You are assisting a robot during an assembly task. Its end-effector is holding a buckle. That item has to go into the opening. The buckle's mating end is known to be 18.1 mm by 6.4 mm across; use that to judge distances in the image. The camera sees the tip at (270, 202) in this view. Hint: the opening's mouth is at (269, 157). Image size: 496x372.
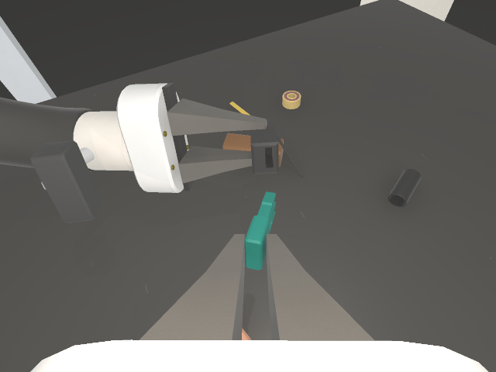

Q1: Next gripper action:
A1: Swing the buckle's rear end 15° right, pivoting on its tip. Twist it 2° counterclockwise, as seen from its rear end. Move the buckle 2.8 mm right and 3.1 mm to the far side. Then slide it straight in.
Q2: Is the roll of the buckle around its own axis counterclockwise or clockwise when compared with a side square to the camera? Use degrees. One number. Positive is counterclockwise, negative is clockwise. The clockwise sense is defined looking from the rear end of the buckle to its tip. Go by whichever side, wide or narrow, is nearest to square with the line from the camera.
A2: 13
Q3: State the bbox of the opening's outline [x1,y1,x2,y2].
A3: [264, 147, 273, 167]
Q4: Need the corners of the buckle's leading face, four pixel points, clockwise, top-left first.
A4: (265, 191), (276, 193), (275, 213), (265, 211)
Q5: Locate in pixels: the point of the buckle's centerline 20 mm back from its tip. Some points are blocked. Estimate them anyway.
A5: (263, 224)
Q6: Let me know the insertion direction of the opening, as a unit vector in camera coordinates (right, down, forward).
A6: [0.01, -0.54, 0.84]
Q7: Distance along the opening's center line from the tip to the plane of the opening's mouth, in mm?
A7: 66.5 mm
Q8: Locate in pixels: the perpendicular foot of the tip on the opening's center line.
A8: (275, 206)
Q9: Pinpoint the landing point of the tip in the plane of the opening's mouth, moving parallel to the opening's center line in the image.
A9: (265, 154)
